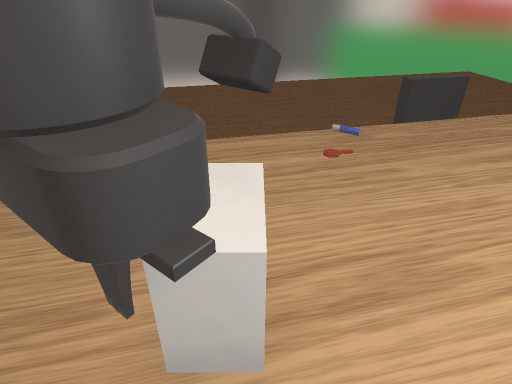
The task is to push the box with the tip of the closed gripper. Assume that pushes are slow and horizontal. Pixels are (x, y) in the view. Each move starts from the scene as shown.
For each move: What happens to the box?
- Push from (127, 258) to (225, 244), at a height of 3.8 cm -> It slides, and turns clockwise by about 40° (seen from above).
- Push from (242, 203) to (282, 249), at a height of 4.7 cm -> It slides, and turns clockwise by about 40° (seen from above).
